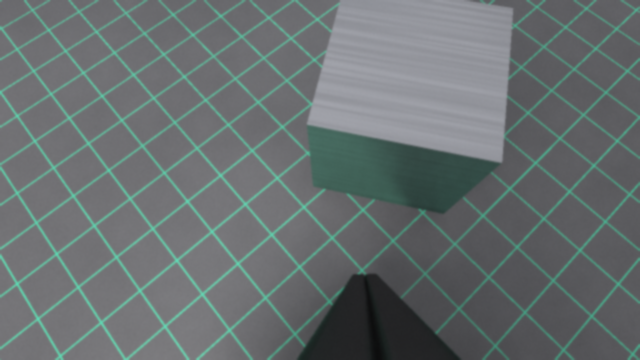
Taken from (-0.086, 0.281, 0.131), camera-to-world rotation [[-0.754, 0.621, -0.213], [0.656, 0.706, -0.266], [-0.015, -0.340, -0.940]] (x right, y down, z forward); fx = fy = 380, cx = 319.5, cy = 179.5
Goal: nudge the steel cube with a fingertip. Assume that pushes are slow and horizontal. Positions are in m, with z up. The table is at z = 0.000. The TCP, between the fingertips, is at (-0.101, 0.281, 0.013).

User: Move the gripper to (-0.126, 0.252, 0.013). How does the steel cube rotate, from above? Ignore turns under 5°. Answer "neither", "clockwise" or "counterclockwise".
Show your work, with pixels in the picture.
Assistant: The push goes from (364, 281) to (360, 163).
In the picture, it goes mostly up.
The center of mass is at (399, 109). Projected to the push's height, it's at (393, 125).
The push's line passes left of the center of mass.
Pushing up, left of the center of mass, turns it clockwise.
Answer: clockwise

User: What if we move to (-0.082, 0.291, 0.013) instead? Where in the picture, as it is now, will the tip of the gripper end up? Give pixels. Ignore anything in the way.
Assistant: (340, 355)

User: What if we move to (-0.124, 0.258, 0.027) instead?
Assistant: (371, 163)

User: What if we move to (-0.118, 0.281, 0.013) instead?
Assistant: (403, 244)

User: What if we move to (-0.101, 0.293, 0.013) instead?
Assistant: (393, 315)

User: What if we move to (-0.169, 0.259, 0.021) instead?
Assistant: (468, 90)
